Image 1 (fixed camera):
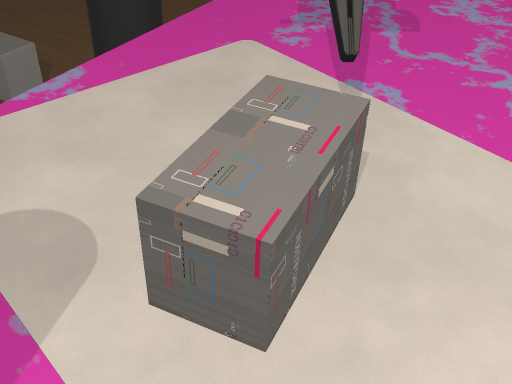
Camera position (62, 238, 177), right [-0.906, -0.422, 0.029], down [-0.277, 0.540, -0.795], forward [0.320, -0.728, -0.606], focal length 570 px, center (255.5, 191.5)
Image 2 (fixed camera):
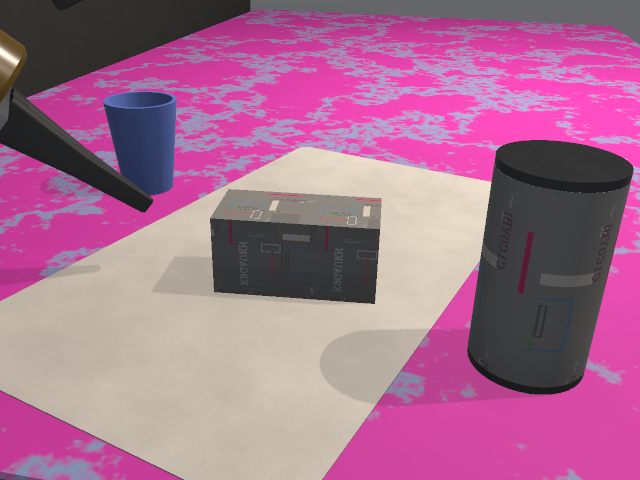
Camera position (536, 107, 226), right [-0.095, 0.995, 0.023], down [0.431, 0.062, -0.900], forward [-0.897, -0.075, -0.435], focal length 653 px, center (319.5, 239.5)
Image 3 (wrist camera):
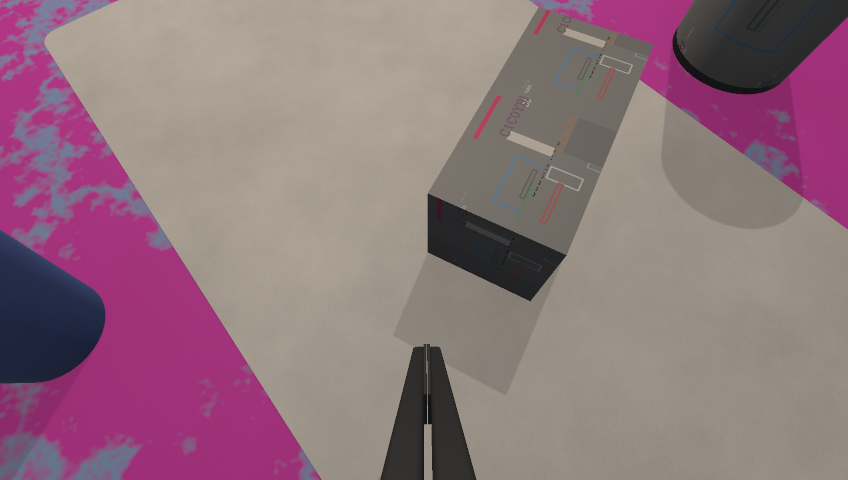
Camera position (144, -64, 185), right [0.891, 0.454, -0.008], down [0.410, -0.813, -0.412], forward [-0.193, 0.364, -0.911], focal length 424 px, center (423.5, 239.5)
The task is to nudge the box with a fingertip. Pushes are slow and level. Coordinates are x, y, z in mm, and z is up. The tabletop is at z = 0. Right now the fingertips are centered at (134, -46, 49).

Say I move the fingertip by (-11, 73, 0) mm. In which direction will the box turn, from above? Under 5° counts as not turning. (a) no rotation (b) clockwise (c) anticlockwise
b

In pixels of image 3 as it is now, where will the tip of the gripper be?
(488, 168)

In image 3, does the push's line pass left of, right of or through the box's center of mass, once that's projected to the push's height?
Left of it

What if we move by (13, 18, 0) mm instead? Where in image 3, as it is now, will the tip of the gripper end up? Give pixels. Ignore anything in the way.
(486, 326)

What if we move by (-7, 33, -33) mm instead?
(448, 289)

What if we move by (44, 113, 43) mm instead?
(730, 56)

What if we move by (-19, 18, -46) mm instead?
(407, 316)
